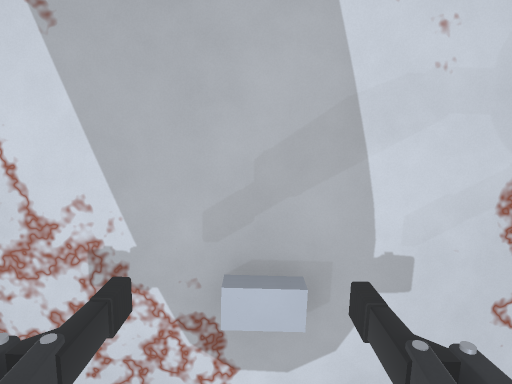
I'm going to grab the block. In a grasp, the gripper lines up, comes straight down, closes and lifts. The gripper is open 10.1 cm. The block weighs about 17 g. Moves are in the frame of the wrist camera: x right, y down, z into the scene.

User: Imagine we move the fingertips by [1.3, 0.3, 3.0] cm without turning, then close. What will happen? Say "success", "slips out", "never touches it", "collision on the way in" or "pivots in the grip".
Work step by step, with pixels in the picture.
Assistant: Open fingertips: [175, 283] and [356, 287]
Their height above the table: 0.9 cm
Way in: clear.
The fingers overlap it by 0.8 cm from their tips.
Width at the pads: 4.5 cm
Once gripped, the pads press on it head-on.
Weight: about 17 g
Center of mass: [263, 302], 1.0 cm horizontally from the middle of where it's gripped
The pads can hold that.
Answer: success

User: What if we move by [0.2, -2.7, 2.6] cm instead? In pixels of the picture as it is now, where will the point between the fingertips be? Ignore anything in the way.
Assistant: [247, 231]

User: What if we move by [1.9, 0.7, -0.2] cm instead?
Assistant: [282, 312]

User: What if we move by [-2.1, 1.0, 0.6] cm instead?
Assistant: [198, 312]
